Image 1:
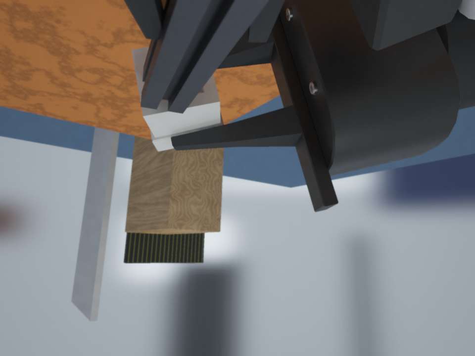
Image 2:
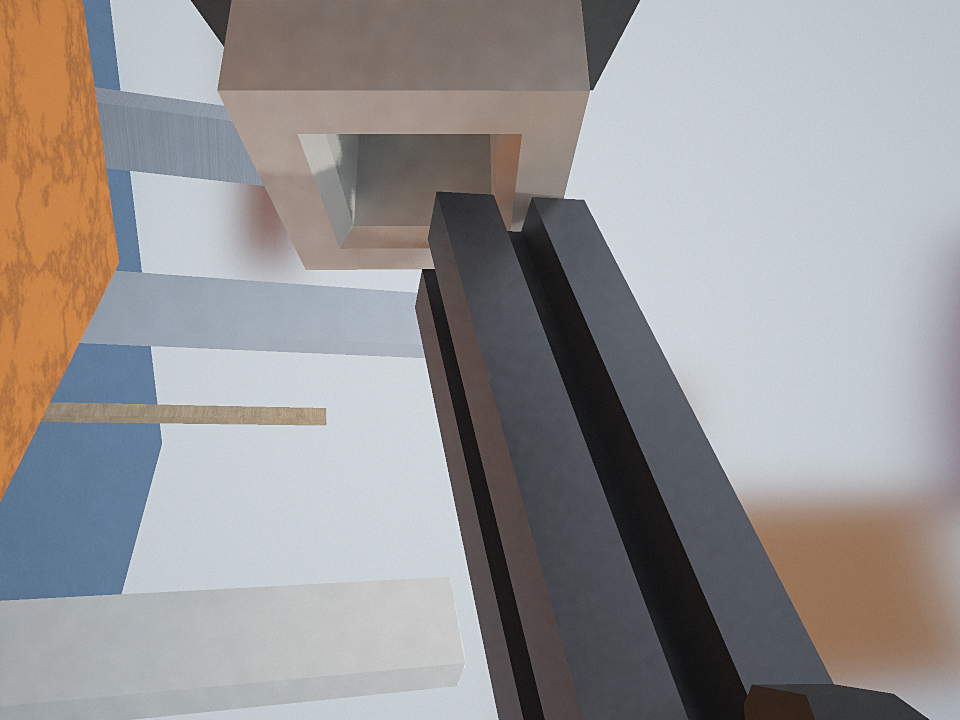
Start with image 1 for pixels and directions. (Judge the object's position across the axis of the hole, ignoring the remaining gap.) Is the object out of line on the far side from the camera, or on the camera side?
On the camera side, 7.2 mm.

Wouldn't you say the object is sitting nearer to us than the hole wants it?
Yes

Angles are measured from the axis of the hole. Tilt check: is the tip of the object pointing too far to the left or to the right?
left

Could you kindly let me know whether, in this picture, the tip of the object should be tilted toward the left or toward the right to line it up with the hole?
The tip should be tilted toward the right.

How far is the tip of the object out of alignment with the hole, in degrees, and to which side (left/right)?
18 degrees, left

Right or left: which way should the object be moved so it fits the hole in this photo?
right

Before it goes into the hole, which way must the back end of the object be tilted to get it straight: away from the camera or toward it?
The back end must be tilted 13° away from the camera.

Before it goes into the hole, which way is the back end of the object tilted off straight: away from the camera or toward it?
The back end is tilted 13° toward the camera.

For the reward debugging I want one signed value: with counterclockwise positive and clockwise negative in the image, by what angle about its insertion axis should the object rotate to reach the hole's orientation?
13°

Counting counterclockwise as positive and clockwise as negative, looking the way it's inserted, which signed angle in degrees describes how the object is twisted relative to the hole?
-13°

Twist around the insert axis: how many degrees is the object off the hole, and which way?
13°, clockwise
